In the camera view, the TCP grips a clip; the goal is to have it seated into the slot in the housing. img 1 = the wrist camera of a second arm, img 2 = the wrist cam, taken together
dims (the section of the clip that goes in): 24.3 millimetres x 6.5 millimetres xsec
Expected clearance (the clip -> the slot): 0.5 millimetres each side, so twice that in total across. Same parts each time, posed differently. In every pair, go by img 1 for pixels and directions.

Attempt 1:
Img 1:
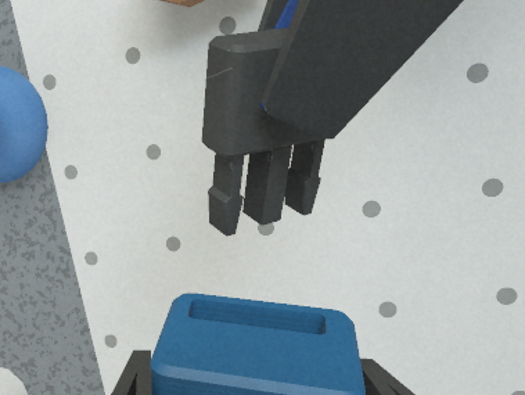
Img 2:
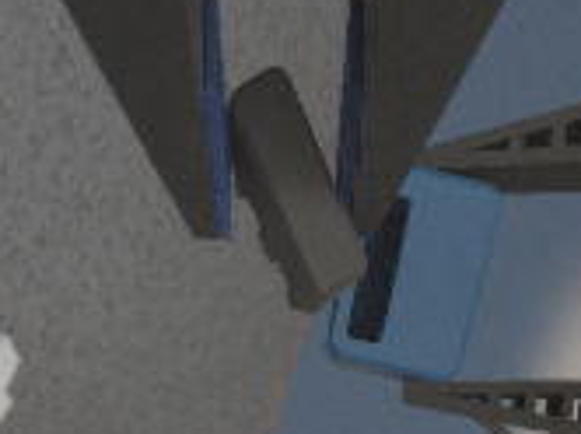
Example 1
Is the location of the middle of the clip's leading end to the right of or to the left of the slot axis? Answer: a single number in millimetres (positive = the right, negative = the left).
-1.1
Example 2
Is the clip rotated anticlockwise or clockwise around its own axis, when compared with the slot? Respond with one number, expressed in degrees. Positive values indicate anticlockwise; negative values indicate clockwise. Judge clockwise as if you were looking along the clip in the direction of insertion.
41
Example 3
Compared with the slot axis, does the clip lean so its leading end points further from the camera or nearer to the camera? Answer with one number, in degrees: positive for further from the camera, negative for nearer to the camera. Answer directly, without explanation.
6
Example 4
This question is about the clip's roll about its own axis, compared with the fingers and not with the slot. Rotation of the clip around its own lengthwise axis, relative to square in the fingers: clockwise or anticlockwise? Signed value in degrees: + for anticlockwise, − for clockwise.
29
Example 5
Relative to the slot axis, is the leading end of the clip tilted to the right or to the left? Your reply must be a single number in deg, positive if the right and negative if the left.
-2
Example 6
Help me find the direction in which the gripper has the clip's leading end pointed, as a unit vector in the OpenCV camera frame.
[0.00, 0.84, 0.55]

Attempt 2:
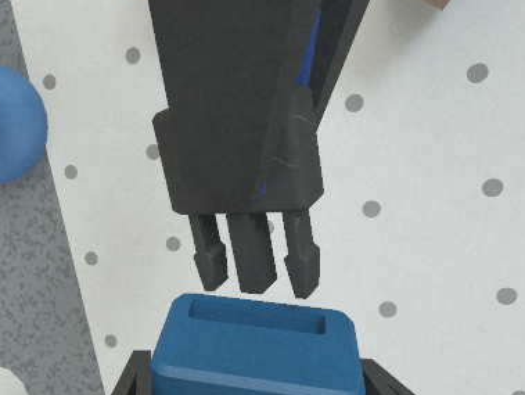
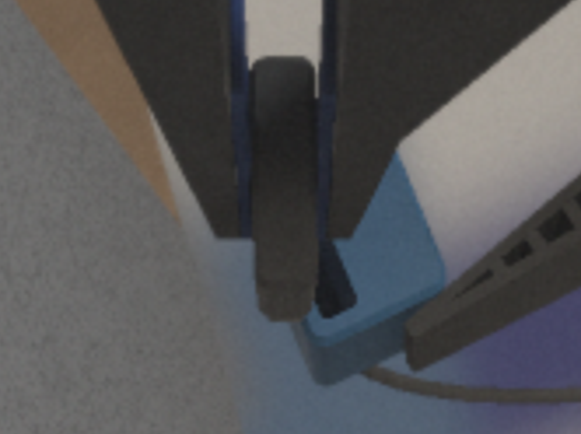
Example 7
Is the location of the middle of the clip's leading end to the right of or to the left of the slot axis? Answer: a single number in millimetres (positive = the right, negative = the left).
0.1
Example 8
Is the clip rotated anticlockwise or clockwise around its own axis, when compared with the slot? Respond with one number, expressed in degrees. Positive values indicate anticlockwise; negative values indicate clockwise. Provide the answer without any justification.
-23
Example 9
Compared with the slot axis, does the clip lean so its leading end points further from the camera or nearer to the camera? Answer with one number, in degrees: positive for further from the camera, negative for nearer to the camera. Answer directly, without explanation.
-1
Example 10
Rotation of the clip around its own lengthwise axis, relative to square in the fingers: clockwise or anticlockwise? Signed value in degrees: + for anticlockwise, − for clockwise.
1
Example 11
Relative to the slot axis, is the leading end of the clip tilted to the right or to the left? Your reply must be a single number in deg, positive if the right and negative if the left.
15
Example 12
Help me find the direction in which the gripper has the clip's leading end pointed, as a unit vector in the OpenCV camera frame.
[0.24, 0.90, 0.36]

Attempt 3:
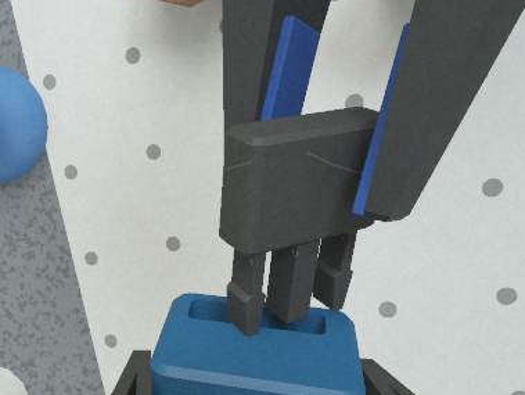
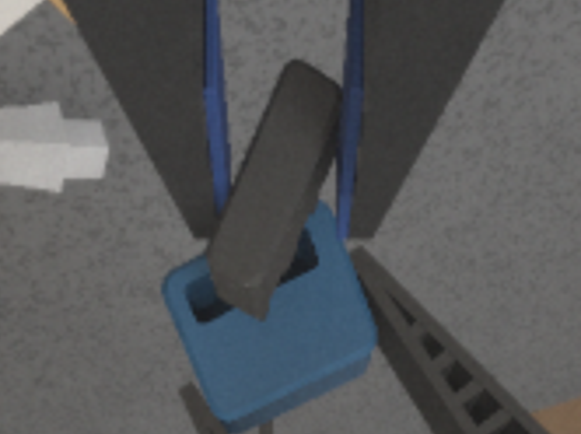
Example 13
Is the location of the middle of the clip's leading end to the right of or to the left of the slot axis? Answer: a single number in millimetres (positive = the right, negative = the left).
5.4
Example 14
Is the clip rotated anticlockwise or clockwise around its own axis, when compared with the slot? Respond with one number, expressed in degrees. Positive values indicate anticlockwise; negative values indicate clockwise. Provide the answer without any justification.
38
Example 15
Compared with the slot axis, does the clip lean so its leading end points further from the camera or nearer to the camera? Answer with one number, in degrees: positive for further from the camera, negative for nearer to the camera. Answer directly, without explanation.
3
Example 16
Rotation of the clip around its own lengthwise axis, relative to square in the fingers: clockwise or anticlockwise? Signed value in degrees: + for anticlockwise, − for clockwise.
-28
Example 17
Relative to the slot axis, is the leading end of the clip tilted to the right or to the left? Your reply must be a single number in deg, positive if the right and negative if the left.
0
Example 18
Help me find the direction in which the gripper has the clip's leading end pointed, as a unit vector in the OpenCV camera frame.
[0.02, 0.87, 0.49]

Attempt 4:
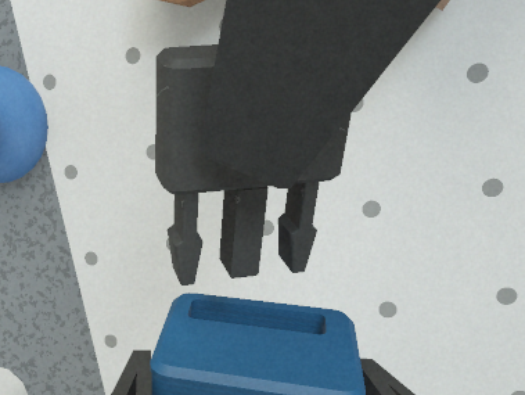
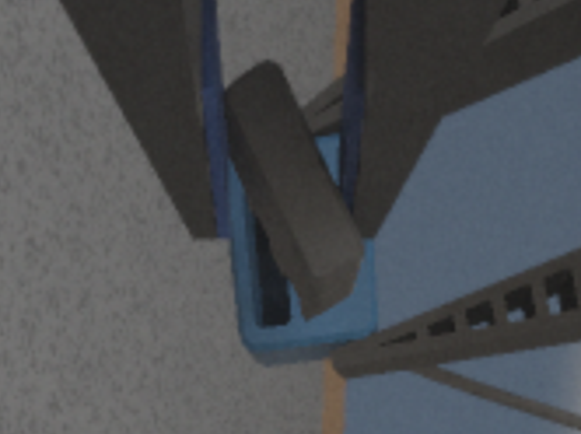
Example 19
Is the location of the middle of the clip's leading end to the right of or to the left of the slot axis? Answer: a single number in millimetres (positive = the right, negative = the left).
-4.0
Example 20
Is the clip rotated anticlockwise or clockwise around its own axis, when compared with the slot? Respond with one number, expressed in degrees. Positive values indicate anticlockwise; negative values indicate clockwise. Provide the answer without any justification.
24
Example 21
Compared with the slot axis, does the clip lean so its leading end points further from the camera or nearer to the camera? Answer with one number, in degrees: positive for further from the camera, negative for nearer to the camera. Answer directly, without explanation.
6
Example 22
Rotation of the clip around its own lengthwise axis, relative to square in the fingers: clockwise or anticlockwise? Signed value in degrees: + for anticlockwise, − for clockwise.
30
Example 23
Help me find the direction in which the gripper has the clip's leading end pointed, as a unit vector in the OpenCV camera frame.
[0.02, 0.85, 0.53]

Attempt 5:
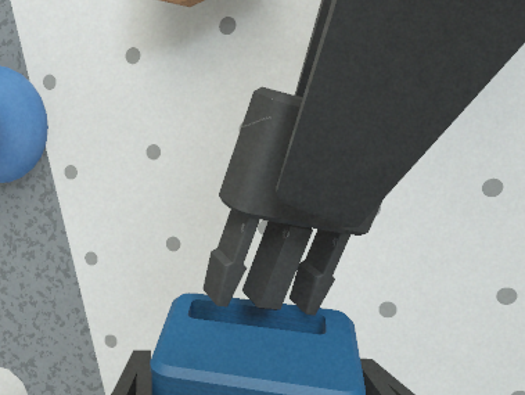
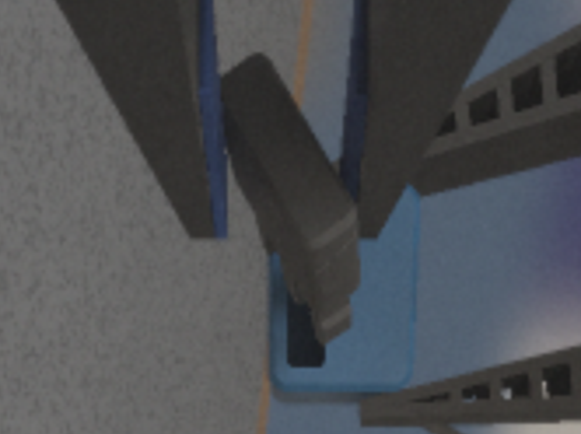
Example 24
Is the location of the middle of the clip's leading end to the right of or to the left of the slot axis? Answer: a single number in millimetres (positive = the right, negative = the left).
0.4
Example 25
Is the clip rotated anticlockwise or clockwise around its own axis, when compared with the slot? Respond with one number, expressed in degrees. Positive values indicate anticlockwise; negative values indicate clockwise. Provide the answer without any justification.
32
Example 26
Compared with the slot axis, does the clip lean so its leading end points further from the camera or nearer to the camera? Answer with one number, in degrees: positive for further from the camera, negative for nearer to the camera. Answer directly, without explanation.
-7
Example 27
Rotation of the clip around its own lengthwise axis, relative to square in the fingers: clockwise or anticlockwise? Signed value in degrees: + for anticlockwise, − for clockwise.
31
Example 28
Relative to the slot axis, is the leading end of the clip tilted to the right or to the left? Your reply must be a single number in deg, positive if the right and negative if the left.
-14
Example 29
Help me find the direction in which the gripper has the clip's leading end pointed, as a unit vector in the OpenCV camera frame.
[-0.26, 0.89, 0.38]

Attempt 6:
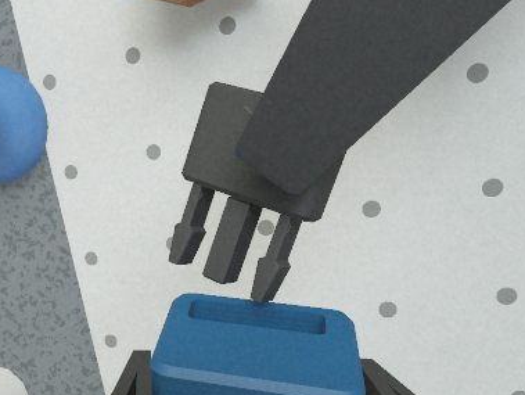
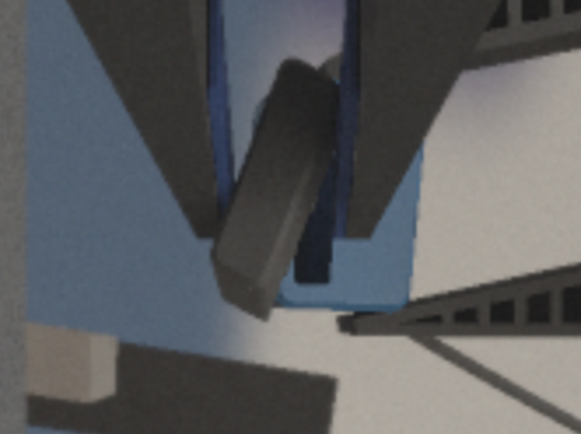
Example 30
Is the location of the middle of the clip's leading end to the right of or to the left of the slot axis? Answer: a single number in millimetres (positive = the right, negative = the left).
-7.7
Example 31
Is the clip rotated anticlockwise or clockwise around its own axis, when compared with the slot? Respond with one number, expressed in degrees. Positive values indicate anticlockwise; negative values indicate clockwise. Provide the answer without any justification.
-25
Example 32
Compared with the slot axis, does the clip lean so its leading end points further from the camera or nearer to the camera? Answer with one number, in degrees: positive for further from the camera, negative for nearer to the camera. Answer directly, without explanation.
-15
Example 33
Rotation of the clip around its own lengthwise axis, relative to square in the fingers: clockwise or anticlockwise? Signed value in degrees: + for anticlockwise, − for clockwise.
-25
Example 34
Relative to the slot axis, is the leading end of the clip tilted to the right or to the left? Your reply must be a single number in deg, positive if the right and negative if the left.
-14
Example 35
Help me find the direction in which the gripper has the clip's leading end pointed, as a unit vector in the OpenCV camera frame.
[-0.28, 0.93, 0.25]
